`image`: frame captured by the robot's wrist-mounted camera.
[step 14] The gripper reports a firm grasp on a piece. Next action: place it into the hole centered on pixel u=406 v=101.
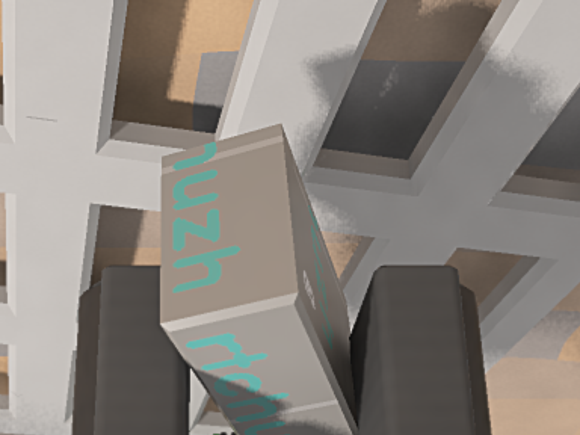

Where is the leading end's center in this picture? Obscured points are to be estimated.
(263, 232)
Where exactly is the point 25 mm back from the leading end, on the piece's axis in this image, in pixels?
(275, 388)
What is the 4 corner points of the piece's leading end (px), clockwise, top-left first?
(169, 155), (276, 125), (339, 295), (253, 314)
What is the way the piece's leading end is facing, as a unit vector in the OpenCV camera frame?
[-0.03, -0.84, 0.55]
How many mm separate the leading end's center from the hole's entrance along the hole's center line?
28 mm
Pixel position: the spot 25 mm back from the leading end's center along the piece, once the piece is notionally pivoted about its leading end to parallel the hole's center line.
(268, 398)
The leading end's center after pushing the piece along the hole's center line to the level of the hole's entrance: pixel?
(258, 81)
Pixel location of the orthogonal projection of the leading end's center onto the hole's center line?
(426, 249)
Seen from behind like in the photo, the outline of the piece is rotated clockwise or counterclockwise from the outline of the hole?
counterclockwise
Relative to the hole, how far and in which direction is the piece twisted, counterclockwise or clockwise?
It's twisted 30° counterclockwise.
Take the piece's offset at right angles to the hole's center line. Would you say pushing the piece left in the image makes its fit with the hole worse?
Yes
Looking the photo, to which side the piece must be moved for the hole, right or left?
Right
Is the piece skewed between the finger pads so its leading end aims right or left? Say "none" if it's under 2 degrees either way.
none
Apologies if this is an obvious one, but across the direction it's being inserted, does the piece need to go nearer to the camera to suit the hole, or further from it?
further
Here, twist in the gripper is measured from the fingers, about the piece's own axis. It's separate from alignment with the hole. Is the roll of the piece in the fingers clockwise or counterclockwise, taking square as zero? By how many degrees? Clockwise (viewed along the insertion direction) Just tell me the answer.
Counterclockwise, 19 degrees
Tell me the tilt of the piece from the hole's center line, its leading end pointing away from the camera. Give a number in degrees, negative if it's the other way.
+5
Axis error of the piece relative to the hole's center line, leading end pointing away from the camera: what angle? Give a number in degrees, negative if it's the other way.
+5
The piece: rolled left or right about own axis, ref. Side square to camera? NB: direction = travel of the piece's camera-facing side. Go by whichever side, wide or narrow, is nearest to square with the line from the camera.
Left
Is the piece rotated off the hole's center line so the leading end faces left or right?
Left
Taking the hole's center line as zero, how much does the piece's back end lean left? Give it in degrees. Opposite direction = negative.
-3
